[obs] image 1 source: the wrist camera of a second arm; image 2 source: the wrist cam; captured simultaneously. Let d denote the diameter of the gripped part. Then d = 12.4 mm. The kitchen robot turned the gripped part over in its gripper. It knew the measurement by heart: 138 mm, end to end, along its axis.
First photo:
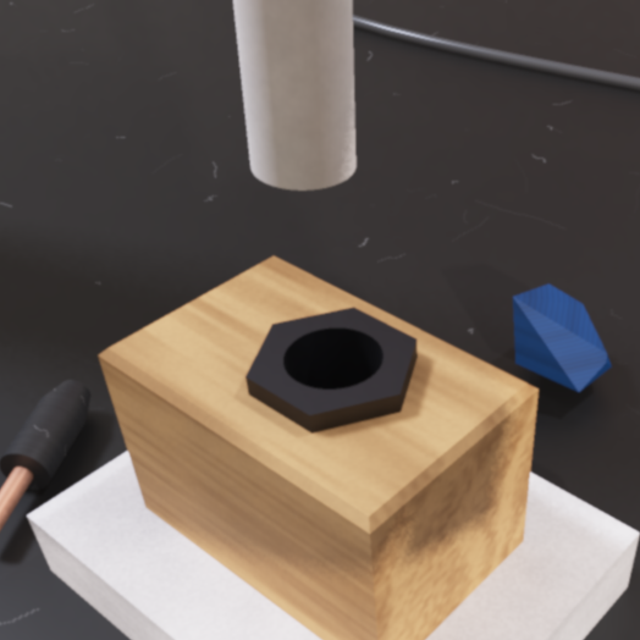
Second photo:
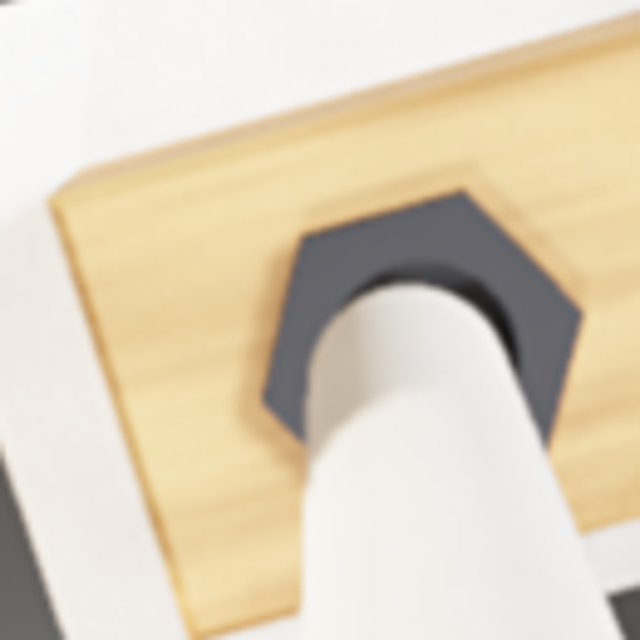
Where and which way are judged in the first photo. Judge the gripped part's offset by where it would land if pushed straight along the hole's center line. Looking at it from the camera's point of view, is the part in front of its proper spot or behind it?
front
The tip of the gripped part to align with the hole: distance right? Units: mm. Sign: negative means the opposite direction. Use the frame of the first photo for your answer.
+1.4
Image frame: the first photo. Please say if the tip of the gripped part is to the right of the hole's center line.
no
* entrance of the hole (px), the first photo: (333, 357)
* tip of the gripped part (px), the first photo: (303, 165)
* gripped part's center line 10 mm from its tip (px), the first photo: (298, 81)
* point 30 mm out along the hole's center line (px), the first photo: (315, 167)
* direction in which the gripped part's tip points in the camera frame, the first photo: [-0.05, 0.73, 0.68]
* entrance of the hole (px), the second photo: (423, 359)
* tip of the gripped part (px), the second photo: (408, 386)
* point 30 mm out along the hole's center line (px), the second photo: (452, 427)
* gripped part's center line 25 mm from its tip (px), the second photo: (425, 476)
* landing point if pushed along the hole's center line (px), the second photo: (384, 319)
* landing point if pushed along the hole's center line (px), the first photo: (325, 375)
